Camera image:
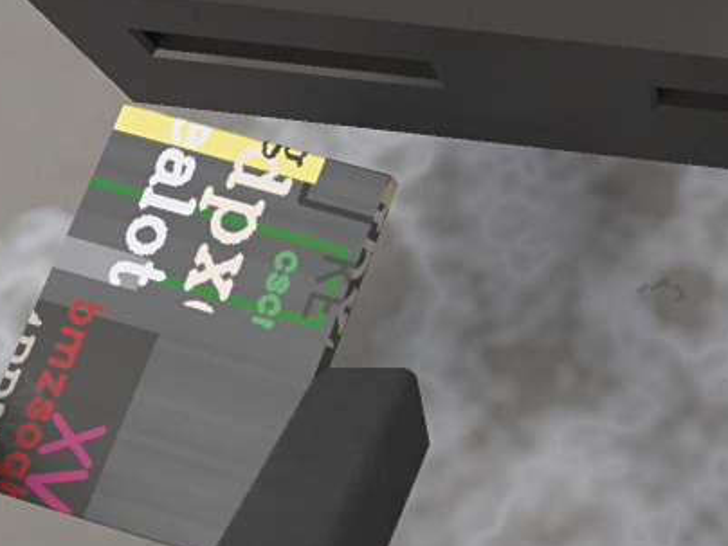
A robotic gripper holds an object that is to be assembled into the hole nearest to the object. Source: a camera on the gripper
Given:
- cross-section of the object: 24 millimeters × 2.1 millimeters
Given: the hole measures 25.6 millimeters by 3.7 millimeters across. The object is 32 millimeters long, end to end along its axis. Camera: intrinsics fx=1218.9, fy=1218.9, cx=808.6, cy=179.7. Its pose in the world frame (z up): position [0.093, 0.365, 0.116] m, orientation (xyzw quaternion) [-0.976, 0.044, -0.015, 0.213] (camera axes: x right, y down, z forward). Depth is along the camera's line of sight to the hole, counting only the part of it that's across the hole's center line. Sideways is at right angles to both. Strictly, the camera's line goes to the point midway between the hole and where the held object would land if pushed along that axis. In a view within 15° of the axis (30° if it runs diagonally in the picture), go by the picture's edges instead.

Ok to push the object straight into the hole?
No. Tilt the object's tail end 3.0° right and 13.0° to the near side, pivoting on its leading end. Then slide it straight in.
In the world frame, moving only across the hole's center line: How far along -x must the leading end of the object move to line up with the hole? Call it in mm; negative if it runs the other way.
0
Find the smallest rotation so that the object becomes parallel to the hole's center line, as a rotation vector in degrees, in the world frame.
[-10, 2, 9]
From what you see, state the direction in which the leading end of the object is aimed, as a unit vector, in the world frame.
[0.35, 0.92, 0.17]
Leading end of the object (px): (261, 141)
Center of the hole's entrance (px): (288, 59)
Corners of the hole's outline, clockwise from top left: (134, 32), (426, 64), (438, 85), (155, 54)
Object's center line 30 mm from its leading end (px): (116, 498)
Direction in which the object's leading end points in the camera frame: [0.27, -0.93, 0.24]
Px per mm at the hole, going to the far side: 4.8
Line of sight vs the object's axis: 82.1°
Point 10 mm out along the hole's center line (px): (252, 162)
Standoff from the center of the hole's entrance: 8 mm
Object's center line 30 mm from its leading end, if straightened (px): (137, 504)
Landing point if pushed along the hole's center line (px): (290, 57)
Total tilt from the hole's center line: 13.3°
